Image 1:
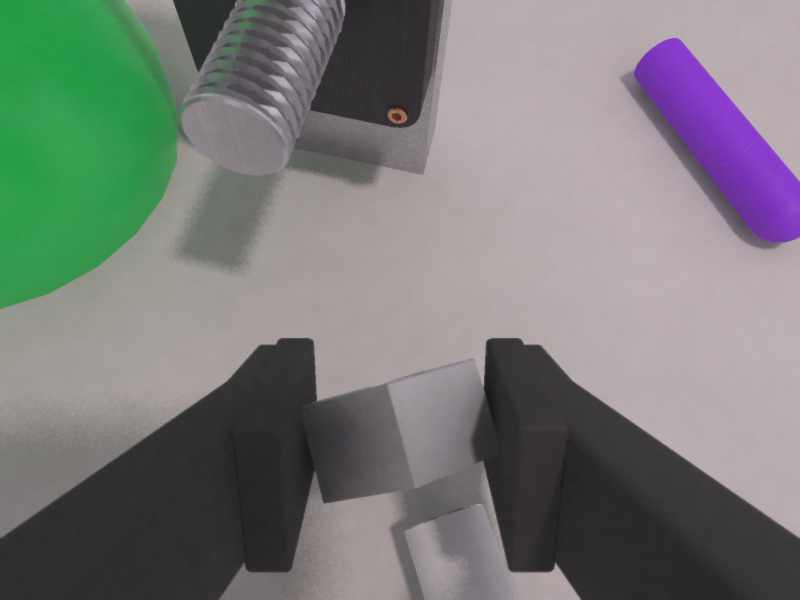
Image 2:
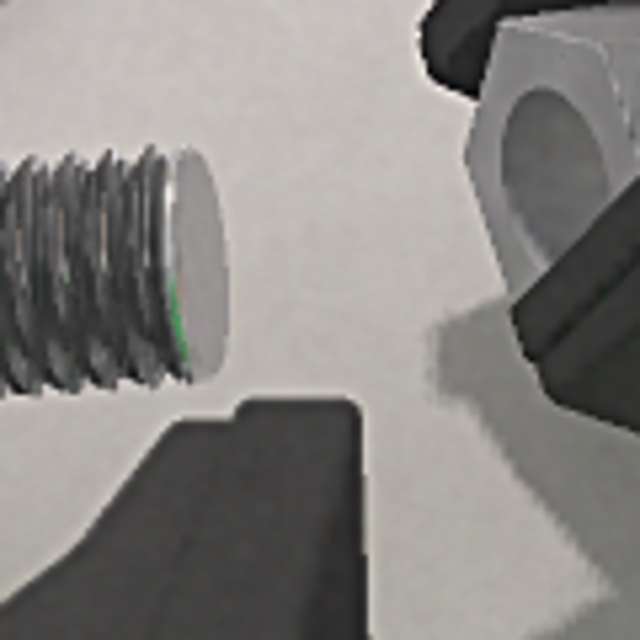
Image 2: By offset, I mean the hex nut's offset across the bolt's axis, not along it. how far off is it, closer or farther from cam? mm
farther, 44.0 mm
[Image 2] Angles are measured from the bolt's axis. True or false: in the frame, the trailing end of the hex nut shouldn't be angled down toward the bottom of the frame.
False
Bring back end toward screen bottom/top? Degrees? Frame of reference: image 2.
Toward screen bottom, 6.4°
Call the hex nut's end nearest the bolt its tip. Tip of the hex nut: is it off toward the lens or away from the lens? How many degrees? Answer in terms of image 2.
Toward the lens, 33.5°
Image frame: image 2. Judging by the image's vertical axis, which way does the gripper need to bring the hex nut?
Down
